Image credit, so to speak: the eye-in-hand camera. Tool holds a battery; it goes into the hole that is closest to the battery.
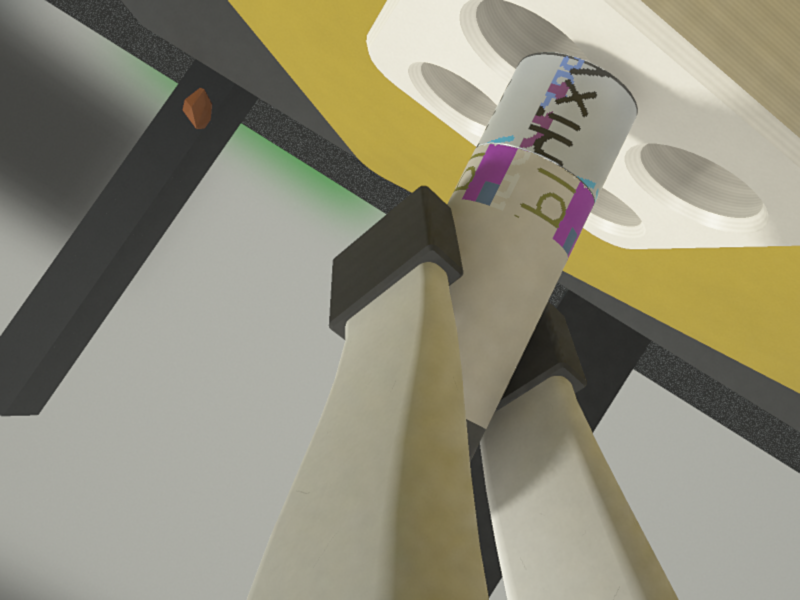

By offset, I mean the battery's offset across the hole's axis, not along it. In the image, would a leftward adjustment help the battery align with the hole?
Yes

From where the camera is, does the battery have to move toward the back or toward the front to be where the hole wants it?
back

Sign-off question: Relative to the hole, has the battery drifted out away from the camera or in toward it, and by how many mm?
In toward the camera, 5.1 mm

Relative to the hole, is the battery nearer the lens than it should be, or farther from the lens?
Nearer

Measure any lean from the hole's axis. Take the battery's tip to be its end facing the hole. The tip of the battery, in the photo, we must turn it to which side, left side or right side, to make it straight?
right

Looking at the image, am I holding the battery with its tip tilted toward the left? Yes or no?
Yes

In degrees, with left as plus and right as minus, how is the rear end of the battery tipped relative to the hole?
-7°

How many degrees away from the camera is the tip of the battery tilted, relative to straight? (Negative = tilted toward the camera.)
2°

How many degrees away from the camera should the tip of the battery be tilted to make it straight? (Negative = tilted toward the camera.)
-2°

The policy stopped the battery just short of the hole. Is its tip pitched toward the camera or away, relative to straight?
Its tip is pitched away from the camera.
